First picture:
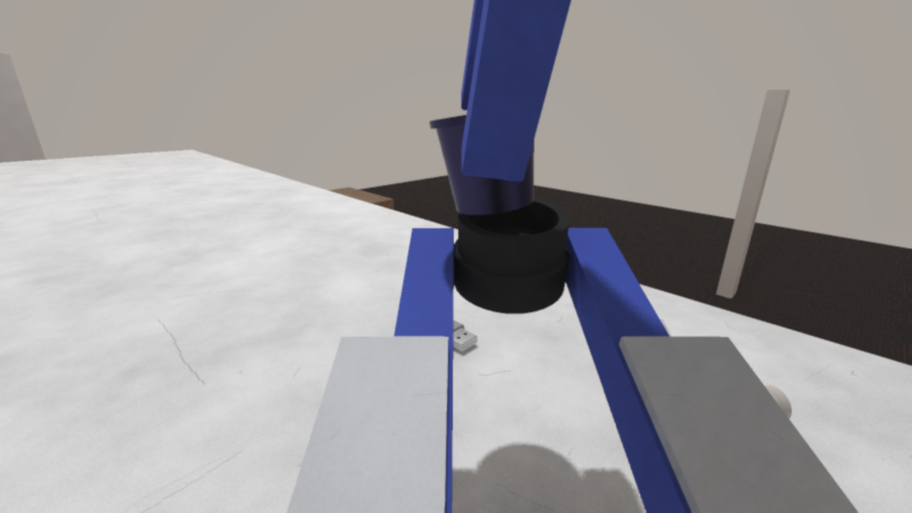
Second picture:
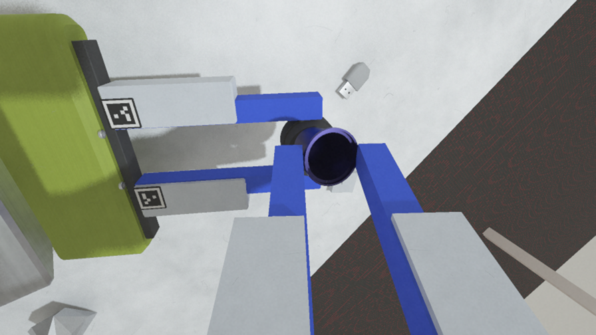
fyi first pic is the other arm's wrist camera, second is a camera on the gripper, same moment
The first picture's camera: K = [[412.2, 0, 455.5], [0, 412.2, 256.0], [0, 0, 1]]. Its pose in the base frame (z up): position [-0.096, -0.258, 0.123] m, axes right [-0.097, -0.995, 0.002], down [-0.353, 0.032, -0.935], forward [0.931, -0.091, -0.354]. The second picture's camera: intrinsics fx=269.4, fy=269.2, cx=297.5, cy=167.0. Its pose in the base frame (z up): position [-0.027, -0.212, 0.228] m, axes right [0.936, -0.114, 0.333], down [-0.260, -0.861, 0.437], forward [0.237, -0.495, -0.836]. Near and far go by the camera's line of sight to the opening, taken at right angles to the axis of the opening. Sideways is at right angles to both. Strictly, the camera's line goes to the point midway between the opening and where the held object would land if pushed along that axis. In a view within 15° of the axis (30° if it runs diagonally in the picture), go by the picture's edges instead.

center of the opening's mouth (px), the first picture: x=513, y=215
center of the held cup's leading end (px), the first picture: x=494, y=204
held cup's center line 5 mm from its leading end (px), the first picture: x=492, y=187
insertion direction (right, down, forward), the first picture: [0.00, 0.87, 0.50]
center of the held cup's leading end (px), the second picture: x=312, y=146
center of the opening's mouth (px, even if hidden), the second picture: x=314, y=152
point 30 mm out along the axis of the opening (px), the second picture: x=327, y=176
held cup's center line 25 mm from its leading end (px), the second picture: x=332, y=157
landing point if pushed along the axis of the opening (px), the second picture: x=310, y=143
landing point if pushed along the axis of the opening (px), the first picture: x=494, y=218
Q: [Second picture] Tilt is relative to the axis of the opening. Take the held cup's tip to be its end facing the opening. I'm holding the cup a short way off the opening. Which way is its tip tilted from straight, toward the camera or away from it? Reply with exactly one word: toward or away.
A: away
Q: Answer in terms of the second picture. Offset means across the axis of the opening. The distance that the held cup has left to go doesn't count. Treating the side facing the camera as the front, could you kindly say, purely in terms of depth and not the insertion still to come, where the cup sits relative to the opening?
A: In front of it
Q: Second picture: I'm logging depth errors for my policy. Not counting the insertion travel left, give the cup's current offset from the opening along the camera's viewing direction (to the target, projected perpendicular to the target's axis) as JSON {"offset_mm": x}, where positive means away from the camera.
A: {"offset_mm": -6}
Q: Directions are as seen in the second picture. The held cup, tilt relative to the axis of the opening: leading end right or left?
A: left
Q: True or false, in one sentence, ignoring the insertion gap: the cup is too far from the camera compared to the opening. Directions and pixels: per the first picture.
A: False, it is not too far from the camera.
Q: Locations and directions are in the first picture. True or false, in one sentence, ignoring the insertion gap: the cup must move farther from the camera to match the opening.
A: True, it must move farther from the camera.
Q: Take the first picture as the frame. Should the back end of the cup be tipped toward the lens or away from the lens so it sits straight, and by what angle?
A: Toward the lens, 10°
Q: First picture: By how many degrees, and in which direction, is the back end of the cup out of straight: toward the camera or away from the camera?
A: 10°, away from the camera
